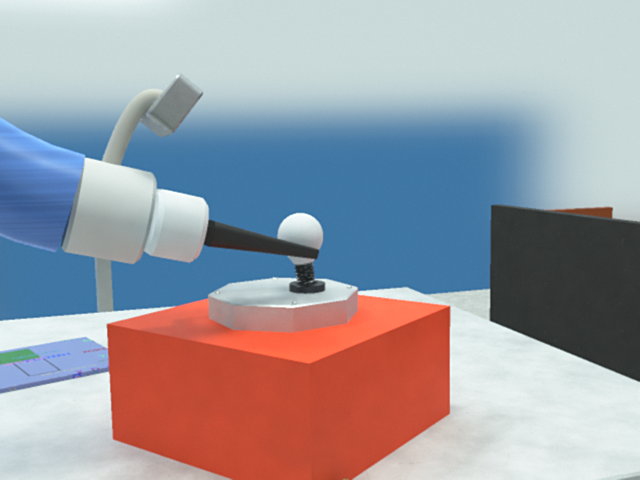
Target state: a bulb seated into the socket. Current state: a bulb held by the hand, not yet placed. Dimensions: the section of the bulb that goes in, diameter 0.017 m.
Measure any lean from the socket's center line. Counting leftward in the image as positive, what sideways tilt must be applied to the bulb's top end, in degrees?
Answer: -6°
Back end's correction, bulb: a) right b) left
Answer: a
